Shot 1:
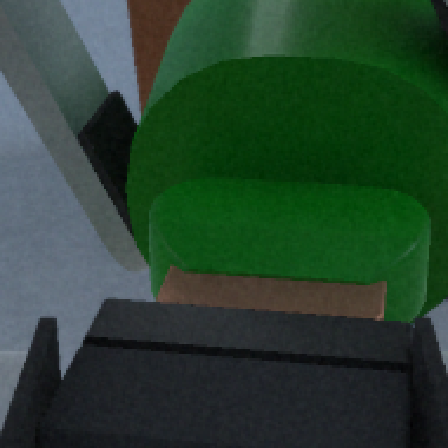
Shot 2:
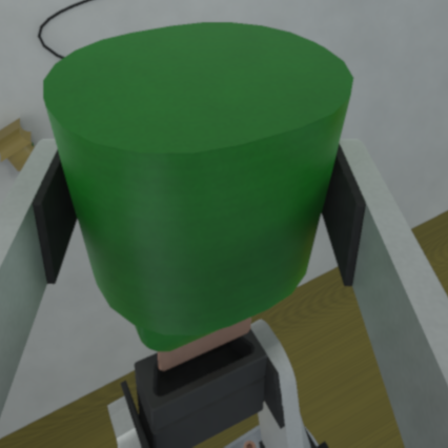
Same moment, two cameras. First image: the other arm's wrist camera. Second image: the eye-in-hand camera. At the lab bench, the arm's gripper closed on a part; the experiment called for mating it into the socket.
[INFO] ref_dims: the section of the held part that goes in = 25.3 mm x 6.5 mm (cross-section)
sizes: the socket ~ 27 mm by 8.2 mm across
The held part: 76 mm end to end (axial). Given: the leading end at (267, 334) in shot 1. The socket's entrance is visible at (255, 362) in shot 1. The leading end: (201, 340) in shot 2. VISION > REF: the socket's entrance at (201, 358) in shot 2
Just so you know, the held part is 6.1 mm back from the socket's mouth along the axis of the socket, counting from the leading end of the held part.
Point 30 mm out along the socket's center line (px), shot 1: (289, 233)
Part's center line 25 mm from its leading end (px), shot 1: (292, 232)
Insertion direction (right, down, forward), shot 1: [-0.15, 0.40, -0.90]
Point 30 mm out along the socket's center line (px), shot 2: (200, 272)
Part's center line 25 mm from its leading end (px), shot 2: (200, 267)
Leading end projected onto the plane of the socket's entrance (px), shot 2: (202, 356)
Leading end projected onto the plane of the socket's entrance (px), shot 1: (259, 365)

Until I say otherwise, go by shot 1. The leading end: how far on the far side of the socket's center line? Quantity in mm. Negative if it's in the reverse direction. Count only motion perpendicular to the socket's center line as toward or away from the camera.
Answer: 0.2

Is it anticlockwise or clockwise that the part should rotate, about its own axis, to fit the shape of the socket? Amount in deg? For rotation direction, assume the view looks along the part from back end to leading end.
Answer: 0°

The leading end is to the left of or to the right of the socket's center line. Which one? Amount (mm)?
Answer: 0.4 mm right

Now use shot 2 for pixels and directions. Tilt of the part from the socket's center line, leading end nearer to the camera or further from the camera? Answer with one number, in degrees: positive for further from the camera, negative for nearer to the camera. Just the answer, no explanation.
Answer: 0
